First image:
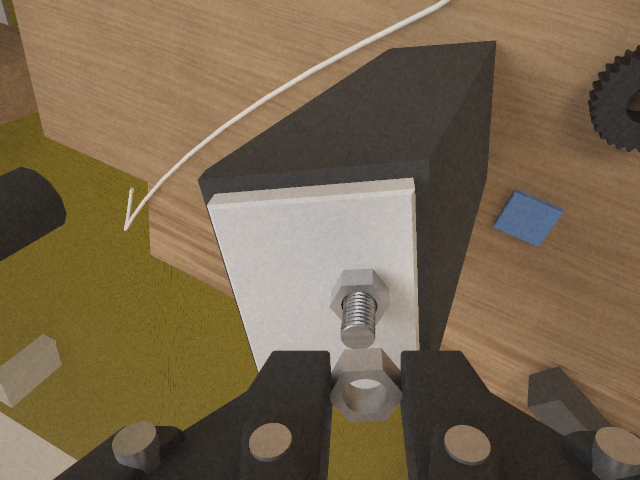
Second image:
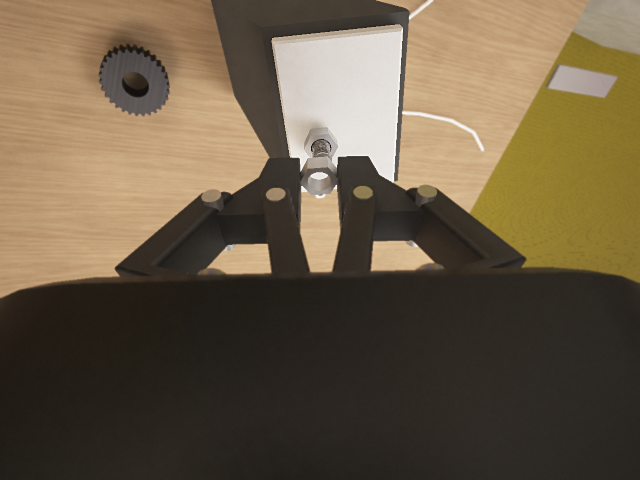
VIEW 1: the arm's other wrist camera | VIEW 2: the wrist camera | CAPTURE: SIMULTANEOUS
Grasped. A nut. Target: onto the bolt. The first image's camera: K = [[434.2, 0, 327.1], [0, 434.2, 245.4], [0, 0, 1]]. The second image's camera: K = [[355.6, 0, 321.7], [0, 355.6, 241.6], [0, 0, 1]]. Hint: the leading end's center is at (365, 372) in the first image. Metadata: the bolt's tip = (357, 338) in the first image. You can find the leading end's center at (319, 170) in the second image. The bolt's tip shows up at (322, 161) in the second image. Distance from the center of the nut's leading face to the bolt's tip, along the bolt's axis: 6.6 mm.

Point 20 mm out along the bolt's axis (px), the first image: (352, 450)

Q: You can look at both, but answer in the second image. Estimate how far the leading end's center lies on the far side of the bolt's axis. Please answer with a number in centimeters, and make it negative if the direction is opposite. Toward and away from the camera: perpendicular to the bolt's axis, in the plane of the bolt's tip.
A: -0.1
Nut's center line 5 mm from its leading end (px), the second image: (319, 181)
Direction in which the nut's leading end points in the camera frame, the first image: [0.06, -0.43, 0.90]

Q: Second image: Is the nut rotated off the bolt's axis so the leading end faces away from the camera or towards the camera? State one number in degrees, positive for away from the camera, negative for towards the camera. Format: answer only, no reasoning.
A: -7
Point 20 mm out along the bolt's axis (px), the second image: (326, 199)
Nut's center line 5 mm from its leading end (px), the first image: (365, 396)

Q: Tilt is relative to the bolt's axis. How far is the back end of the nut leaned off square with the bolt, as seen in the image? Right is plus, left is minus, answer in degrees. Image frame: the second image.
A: -3°
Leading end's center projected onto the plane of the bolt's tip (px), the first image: (365, 341)
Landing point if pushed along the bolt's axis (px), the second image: (318, 159)
